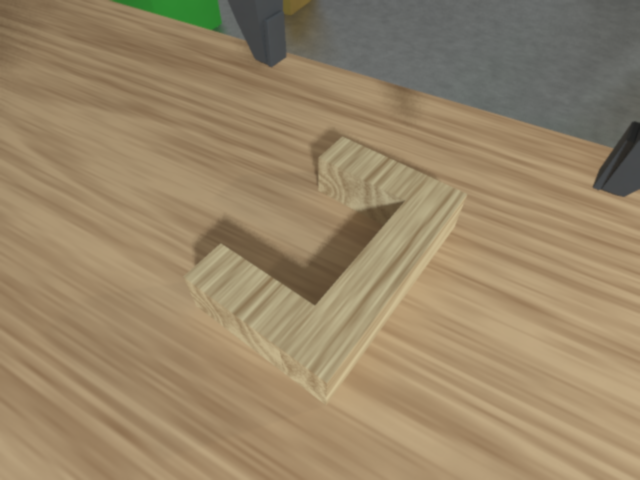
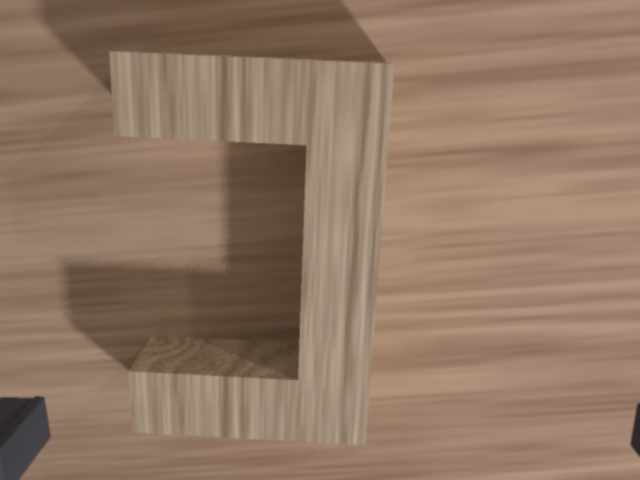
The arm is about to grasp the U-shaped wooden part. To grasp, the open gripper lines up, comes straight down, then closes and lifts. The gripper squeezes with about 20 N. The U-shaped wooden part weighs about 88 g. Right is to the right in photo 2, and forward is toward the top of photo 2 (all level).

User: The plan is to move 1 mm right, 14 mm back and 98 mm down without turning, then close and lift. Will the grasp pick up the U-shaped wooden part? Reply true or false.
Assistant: true

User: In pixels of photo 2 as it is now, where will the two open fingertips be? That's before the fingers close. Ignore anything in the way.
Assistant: [185, 288] and [494, 290]
